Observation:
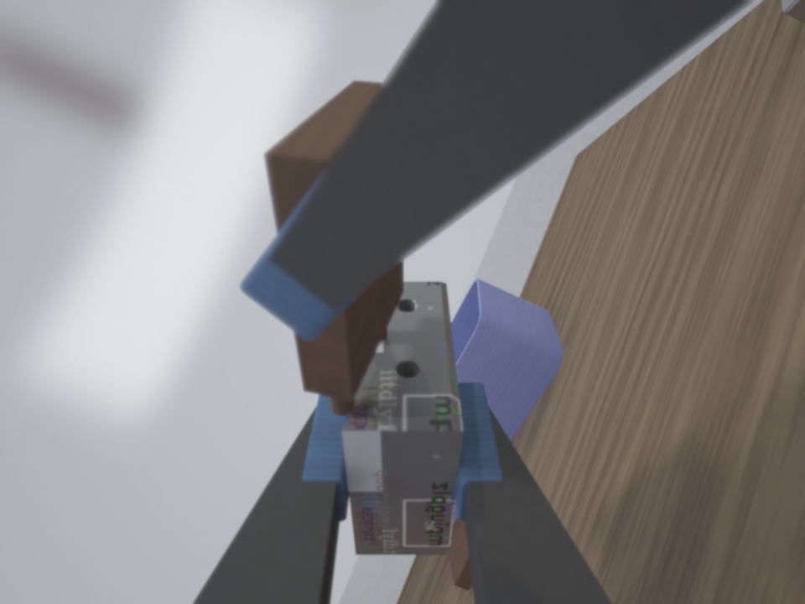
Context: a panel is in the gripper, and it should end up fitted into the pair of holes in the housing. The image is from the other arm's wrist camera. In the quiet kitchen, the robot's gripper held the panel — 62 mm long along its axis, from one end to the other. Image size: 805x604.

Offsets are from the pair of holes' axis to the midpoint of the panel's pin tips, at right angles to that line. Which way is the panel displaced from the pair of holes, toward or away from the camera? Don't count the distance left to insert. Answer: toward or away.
toward
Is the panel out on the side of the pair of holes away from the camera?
No
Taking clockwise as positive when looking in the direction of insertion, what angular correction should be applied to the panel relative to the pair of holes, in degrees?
-16°
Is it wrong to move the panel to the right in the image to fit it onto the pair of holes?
No
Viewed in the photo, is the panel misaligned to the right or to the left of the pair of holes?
Left
